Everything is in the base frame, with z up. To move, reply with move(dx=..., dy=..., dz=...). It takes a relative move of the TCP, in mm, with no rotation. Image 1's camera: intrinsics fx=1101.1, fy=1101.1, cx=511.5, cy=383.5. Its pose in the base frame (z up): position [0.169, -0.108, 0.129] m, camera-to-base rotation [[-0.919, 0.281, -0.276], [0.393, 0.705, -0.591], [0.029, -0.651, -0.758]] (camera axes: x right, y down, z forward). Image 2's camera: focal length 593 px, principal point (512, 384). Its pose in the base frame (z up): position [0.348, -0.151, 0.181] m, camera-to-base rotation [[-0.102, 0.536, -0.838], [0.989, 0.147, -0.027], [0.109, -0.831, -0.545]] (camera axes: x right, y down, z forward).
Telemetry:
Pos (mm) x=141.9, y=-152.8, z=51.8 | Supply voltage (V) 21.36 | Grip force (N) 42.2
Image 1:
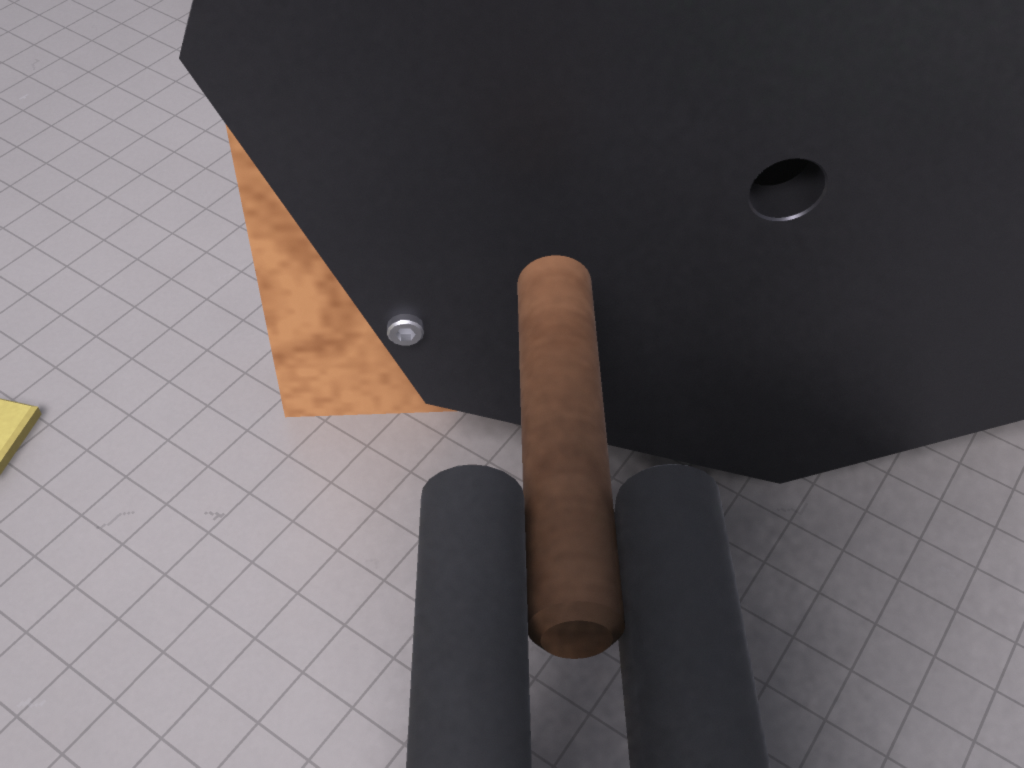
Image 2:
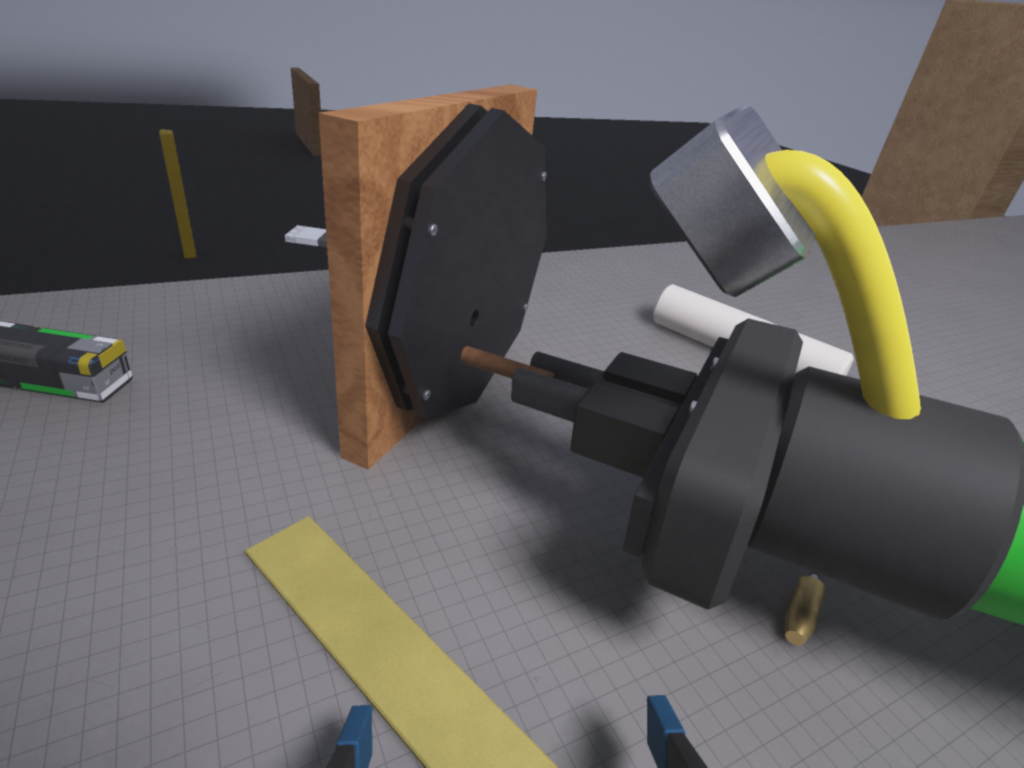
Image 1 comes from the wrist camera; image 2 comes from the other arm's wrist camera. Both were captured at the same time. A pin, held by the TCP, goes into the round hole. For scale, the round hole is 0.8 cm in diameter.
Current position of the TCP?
x=141.9, y=-152.8, z=51.8
